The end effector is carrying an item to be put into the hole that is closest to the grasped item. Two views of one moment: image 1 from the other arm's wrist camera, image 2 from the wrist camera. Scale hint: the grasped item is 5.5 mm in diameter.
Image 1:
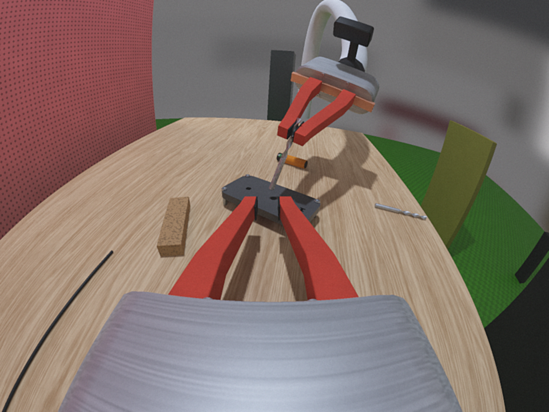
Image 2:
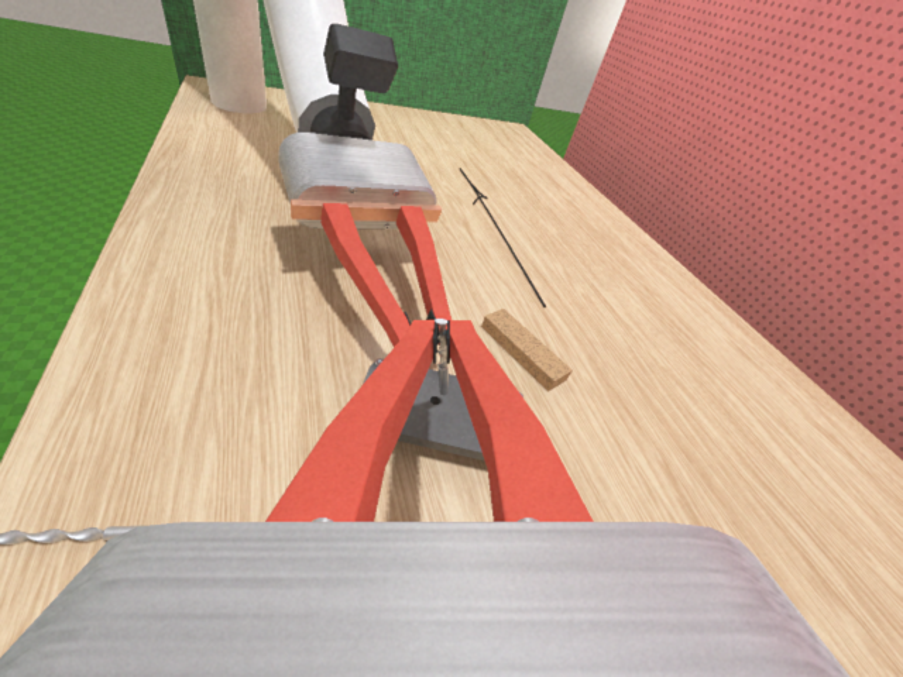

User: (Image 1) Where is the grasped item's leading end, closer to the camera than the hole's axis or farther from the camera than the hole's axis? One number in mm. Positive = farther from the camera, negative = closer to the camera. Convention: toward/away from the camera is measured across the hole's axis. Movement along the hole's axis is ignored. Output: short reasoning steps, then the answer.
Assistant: Image 1: leading end at [271, 189], hole at [273, 198]
Image 2: leading end at [444, 391], hole at [435, 400]
Let g be the gap along the axis, d the offset away from image 1's camera, and s the offset to the right in image 1
s ≈ -3.1 mm
In image 1 it looks 8.8 mm out along the axis: 0.85 g + 0.52 d = 8.8
In image 2 it looks 6.5 mm out along the axis: 0.62 g - 0.64 d - 0.46 s = 6.5
Solving: g = 9.5 mm, d = 1.3 mm
Answer: 1.3
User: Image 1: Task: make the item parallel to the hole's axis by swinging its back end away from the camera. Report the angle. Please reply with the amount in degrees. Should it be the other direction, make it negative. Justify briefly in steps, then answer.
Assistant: If it were straight, the item would be seen about 61° from end-on
It's seen about 71° from end-on
Its back end leans 71 - 61 = 10° farther from the camera, so its leading end points closer to the camera
Answer: -10
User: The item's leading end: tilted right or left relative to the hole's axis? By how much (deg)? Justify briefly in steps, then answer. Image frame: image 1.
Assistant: Leading end at [271, 189]
50 mm back along its center line: [289, 143]
If it were straight, that would be at [274, 141]
The difference has a component of 15.8 px right
At about 1.08 px/mm, that's 15.8 / 1.08 = 14.6 mm
Its back end leans asin(14.6 / 50) = 17° that way, so its leading end points left
Answer: Left, 17°
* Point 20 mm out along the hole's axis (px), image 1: [274, 180]
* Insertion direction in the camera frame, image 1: [-0.06, 0.83, 0.56]
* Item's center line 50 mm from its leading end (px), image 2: [442, 350]
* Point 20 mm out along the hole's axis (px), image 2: [441, 379]
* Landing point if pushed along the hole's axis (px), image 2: [440, 401]
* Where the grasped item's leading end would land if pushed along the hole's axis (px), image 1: [270, 197]
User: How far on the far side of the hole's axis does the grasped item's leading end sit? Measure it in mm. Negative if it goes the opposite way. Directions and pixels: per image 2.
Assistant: 0.8
